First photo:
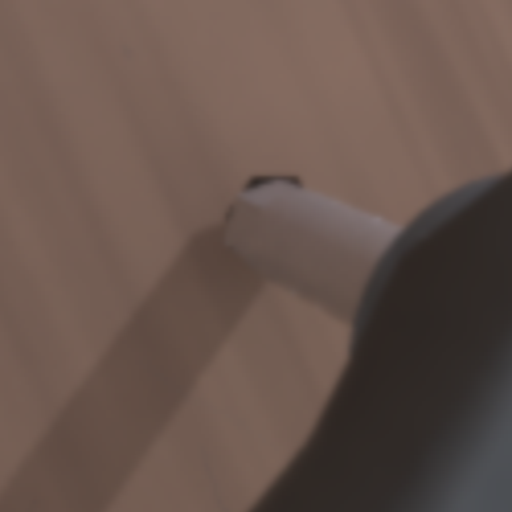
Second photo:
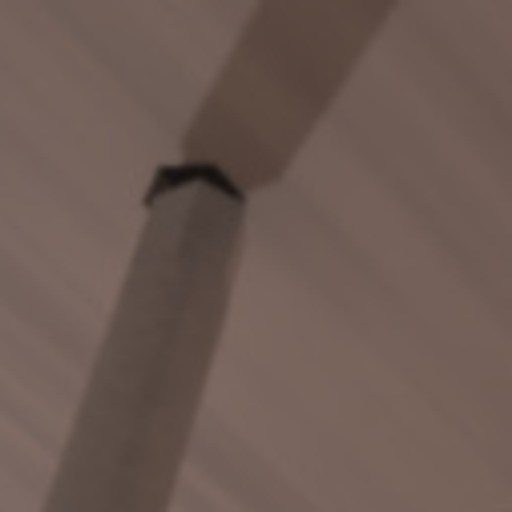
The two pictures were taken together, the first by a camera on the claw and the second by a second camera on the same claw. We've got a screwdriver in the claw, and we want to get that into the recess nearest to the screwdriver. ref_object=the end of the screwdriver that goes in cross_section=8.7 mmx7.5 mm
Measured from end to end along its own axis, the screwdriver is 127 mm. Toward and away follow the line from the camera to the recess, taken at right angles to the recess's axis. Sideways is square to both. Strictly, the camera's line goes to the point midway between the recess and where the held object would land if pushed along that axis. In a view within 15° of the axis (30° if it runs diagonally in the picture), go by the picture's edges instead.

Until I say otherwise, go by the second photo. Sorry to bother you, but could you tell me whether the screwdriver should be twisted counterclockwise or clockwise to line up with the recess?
Clockwise
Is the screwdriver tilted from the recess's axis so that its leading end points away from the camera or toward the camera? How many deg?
Away, 3°
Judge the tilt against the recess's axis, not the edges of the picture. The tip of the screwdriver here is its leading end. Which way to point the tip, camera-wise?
Toward the camera.
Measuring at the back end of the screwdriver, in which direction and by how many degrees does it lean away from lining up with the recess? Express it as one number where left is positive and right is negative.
+2°
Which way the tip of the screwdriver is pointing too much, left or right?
It points too much to the right.
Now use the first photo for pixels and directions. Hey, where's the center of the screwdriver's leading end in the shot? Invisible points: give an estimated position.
[266, 224]
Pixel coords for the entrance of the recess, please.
[271, 216]
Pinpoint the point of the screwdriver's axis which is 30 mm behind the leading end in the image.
[368, 273]
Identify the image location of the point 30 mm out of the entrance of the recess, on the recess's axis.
[366, 243]
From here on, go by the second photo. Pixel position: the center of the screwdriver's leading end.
[200, 218]
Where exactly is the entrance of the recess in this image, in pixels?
[193, 200]
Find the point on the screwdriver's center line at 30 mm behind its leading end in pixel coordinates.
[115, 479]
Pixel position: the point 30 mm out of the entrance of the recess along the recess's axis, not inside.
[122, 471]
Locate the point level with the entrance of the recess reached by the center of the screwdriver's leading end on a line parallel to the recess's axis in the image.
[206, 195]
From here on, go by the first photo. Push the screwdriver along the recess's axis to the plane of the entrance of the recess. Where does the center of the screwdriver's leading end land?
[259, 221]
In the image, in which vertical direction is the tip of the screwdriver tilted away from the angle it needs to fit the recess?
Up
